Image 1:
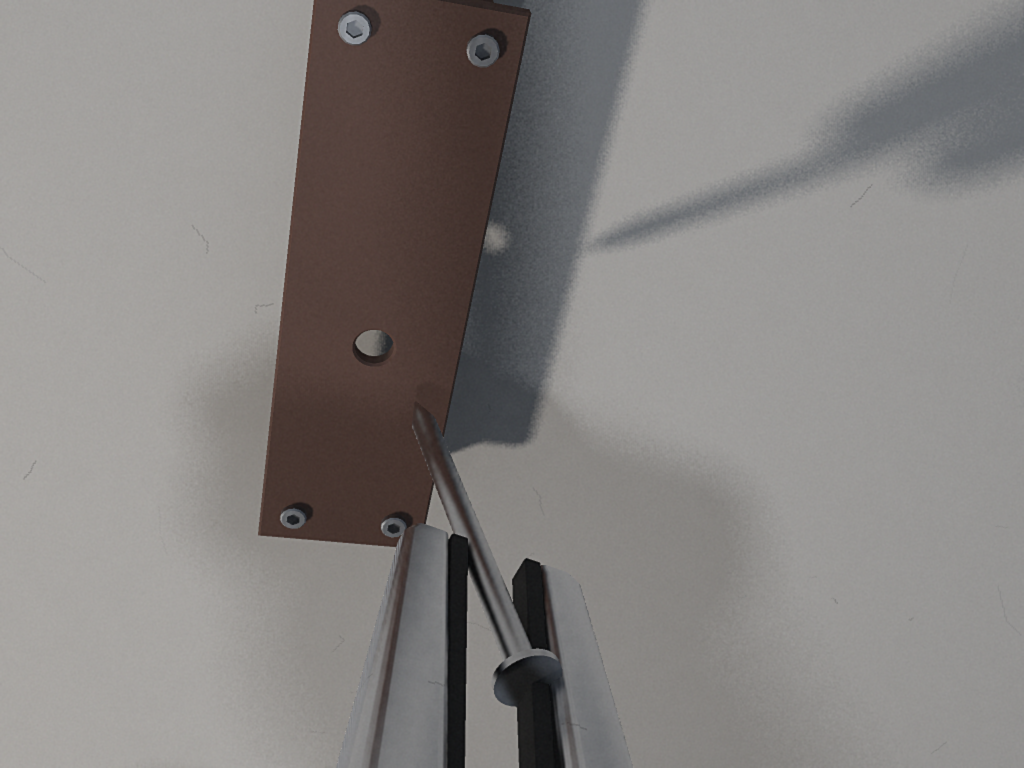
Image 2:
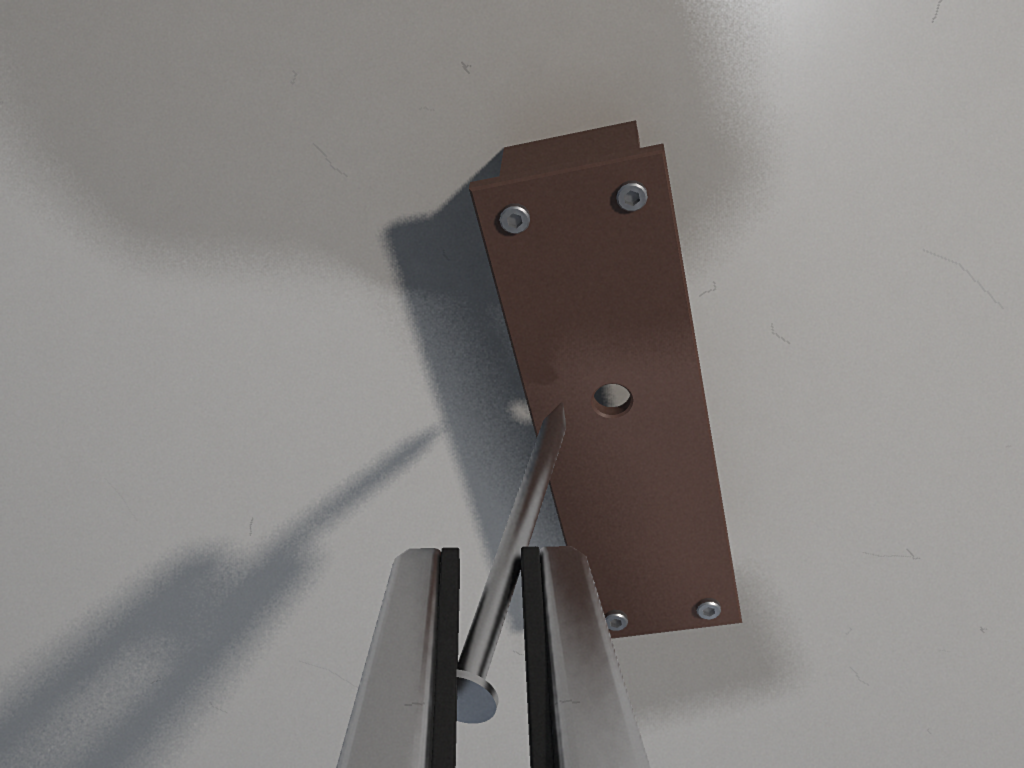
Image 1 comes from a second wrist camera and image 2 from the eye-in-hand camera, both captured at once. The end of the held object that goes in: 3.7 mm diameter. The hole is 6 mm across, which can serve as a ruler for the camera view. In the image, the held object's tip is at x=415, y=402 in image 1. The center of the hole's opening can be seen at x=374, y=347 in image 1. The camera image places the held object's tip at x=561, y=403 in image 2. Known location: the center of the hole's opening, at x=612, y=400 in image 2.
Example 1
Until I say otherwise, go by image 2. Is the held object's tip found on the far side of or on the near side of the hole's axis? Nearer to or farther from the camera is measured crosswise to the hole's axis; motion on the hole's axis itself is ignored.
near side

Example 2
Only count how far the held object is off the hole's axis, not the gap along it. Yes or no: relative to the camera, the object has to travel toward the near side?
No
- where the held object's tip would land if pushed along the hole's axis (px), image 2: x=562, y=381
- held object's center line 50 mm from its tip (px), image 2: x=475, y=658

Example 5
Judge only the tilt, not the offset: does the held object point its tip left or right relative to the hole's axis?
right
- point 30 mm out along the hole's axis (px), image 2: x=616, y=525
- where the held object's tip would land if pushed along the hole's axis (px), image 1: x=414, y=381
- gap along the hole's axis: 6 mm
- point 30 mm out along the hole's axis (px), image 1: x=374, y=465

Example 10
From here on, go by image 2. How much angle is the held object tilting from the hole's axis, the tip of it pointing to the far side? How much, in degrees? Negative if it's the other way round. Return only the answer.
-3

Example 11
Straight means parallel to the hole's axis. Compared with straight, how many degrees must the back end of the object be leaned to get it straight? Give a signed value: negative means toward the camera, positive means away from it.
-3°

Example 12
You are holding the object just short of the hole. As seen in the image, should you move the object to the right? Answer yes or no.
Yes

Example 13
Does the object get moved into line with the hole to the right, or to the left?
right
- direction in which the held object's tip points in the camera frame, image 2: [0.24, -0.58, 0.77]
